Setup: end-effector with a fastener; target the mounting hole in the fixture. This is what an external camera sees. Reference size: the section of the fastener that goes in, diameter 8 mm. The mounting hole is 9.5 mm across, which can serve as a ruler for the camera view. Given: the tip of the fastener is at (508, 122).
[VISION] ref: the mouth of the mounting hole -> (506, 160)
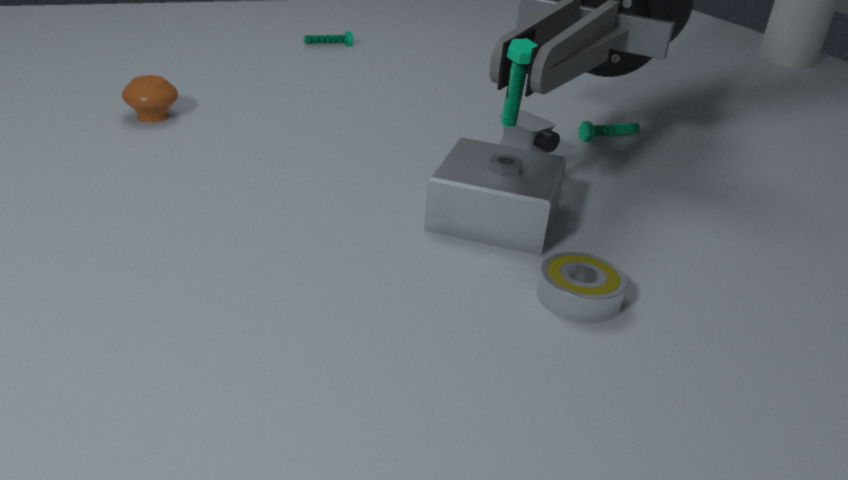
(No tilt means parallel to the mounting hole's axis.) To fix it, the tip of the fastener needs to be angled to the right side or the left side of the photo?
It needs to be angled to the right side.
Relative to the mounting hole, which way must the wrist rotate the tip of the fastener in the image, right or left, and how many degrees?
Right, 3 degrees
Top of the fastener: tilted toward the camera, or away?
Toward
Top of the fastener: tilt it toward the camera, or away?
Away
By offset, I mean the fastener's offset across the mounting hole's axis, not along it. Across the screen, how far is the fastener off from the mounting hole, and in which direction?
2 mm to the left
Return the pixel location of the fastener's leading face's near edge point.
(507, 127)
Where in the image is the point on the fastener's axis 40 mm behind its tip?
(522, 53)
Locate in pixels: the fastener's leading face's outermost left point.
(500, 121)
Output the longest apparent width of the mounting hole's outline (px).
19 px
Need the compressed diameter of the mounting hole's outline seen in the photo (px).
7 px
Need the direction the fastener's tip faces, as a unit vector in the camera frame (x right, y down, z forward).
[-0.07, 0.67, 0.74]
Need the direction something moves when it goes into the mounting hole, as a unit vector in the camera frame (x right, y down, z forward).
[-0.07, 0.86, 0.50]
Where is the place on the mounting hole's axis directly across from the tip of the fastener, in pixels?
(511, 123)
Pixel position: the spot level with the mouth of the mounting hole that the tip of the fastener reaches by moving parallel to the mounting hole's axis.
(503, 159)
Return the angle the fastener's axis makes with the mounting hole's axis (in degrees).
17 degrees
